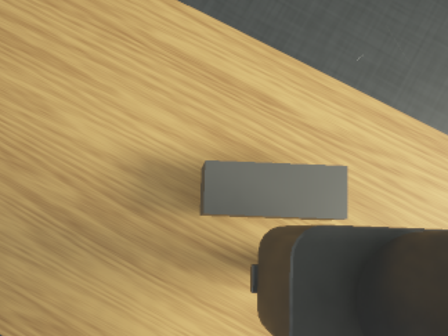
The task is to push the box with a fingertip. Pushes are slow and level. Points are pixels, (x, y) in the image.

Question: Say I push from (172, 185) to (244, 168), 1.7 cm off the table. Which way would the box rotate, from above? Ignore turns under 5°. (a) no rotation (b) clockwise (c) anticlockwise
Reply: b
